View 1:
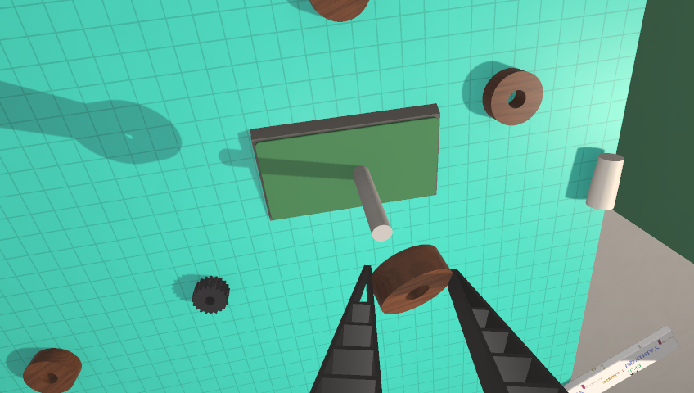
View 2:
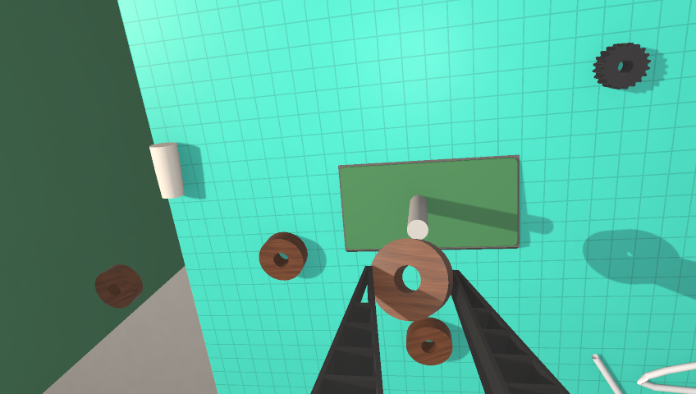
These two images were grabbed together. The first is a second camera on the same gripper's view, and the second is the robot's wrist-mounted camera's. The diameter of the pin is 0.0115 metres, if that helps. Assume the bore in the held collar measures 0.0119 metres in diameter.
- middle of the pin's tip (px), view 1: (382, 233)
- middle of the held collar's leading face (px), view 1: (403, 267)
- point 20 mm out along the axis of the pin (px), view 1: (390, 257)
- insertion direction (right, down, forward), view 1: [-0.15, -0.54, 0.83]
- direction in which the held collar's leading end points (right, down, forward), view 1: [-0.38, -0.73, 0.57]
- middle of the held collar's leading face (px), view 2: (415, 277)
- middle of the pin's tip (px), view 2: (417, 229)
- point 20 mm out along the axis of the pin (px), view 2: (417, 241)
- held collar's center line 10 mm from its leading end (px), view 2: (409, 278)
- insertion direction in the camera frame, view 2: [0.17, -0.21, 0.96]
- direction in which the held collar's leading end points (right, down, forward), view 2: [0.40, 0.11, 0.91]
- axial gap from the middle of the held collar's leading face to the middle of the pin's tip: 39.5 mm
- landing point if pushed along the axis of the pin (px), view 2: (415, 249)
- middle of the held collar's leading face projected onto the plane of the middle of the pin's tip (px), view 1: (384, 217)
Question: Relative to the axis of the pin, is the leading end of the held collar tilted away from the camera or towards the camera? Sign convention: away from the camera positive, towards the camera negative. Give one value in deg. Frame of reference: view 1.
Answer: -21.2
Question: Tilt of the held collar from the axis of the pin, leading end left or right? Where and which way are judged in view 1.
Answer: left
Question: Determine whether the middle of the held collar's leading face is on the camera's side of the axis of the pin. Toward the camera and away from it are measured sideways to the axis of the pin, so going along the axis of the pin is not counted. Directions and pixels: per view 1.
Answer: yes
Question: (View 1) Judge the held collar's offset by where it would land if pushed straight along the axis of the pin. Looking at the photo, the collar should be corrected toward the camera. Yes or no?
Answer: No
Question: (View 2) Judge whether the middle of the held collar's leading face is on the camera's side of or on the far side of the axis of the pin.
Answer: far side
